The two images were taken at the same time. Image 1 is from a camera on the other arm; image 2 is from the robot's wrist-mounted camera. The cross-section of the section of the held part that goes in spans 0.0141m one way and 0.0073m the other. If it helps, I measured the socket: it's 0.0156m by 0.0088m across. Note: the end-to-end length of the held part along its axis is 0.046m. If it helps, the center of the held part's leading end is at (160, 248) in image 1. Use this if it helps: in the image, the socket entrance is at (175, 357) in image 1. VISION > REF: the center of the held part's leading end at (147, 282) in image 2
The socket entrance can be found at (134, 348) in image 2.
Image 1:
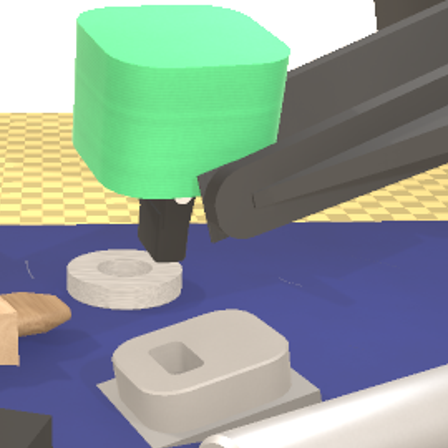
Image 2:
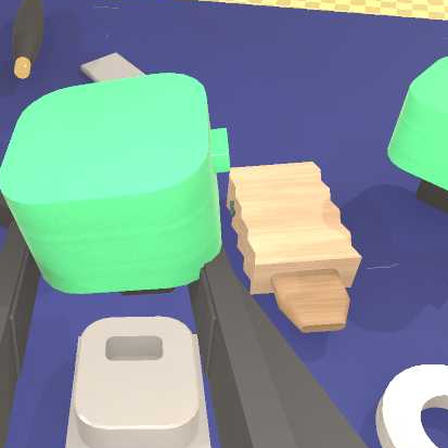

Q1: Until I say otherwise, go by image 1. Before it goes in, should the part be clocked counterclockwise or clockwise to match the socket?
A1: counterclockwise

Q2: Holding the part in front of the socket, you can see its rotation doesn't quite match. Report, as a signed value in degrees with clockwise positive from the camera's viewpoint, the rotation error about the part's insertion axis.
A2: +5 degrees

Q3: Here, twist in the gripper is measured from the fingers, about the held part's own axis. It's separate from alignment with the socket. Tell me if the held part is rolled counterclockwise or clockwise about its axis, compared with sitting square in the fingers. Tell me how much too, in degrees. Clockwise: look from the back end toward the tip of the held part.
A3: clockwise, 5°

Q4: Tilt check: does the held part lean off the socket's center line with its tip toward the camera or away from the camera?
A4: away

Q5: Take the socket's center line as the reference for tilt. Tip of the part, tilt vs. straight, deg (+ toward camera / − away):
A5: -5°

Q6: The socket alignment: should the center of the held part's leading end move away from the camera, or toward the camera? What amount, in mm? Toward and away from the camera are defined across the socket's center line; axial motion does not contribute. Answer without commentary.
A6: toward, 4.7 mm

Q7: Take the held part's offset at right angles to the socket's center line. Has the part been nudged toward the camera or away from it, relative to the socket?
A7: Away from it

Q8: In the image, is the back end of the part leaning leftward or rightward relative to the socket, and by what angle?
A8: Rightward, 13°
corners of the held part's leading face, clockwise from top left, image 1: (136, 236), (165, 233), (186, 260), (156, 263)
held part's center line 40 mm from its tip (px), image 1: (178, 62)
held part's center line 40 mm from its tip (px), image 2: (110, 155)
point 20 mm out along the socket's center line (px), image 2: (130, 292)
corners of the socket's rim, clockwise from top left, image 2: (106, 336), (162, 335), (163, 360), (104, 360)
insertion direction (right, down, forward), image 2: [0.06, 0.83, 0.56]
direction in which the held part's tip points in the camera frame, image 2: [0.22, 0.70, 0.68]
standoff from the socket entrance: 24.8 mm
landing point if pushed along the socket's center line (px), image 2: (150, 353)
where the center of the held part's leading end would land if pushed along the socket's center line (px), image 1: (175, 348)
